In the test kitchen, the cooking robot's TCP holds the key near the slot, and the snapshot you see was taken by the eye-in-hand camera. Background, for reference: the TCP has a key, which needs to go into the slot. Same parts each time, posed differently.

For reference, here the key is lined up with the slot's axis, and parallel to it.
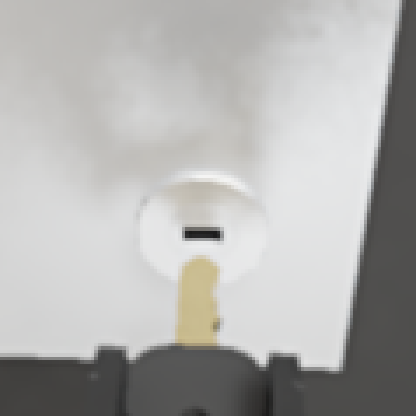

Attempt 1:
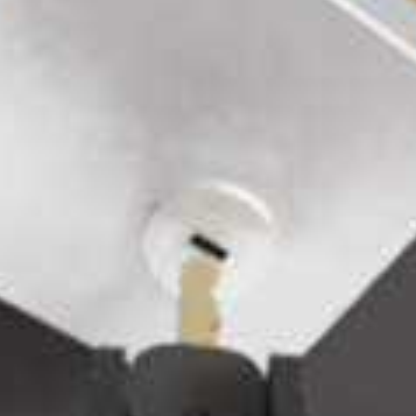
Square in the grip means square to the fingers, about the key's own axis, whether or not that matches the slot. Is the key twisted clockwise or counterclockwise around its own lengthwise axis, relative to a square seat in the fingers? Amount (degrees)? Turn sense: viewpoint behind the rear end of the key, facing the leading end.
clockwise, 4 degrees
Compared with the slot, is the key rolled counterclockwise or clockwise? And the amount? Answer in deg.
counterclockwise, 28 degrees
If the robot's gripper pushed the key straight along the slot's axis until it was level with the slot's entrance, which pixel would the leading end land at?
(202, 252)

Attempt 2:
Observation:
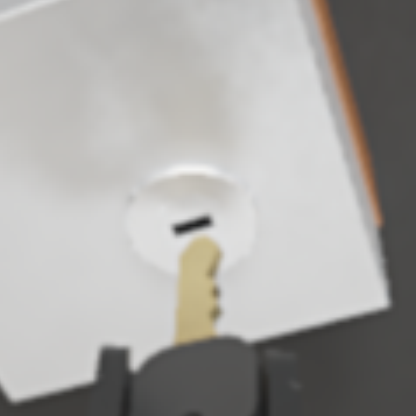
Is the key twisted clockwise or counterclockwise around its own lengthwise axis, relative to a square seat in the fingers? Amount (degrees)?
counterclockwise, 22 degrees
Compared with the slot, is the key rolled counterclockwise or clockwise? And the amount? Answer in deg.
0 degrees
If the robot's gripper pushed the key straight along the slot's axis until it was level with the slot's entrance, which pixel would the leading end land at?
(203, 208)

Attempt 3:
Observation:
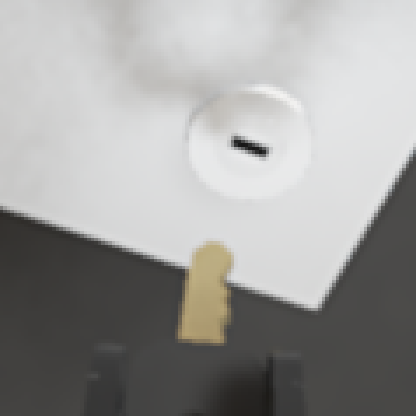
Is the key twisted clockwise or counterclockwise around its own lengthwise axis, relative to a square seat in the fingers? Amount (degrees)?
0 degrees
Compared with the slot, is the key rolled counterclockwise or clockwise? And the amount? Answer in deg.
counterclockwise, 19 degrees
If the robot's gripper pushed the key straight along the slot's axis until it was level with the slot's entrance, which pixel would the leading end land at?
(220, 163)

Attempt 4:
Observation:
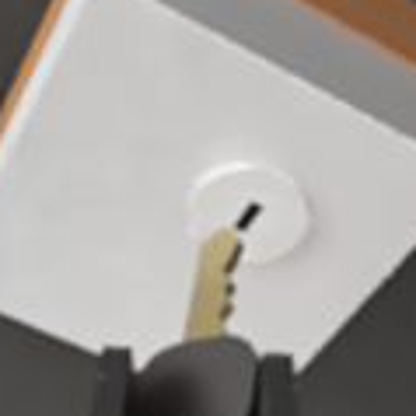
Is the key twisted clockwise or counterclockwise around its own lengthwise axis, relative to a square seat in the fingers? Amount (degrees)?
counterclockwise, 27 degrees
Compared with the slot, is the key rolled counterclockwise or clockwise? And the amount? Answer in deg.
clockwise, 37 degrees
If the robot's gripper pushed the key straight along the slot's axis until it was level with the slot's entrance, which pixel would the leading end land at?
(233, 148)

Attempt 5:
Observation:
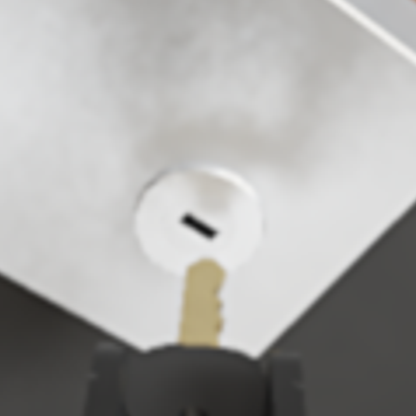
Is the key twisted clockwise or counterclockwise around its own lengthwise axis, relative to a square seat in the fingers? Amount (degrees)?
0 degrees
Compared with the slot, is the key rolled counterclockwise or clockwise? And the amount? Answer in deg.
counterclockwise, 33 degrees
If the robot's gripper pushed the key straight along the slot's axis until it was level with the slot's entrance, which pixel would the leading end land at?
(209, 224)

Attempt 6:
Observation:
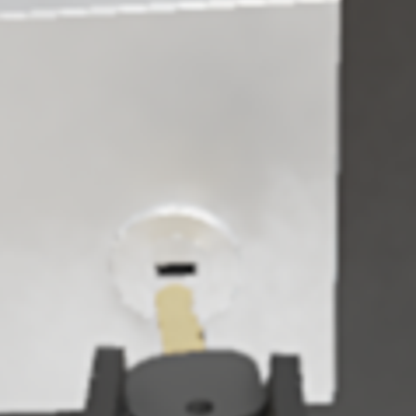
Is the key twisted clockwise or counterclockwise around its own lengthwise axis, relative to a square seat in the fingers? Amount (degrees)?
counterclockwise, 6 degrees
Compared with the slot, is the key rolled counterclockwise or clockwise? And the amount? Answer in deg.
0 degrees
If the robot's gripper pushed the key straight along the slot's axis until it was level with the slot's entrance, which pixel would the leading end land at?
(175, 270)
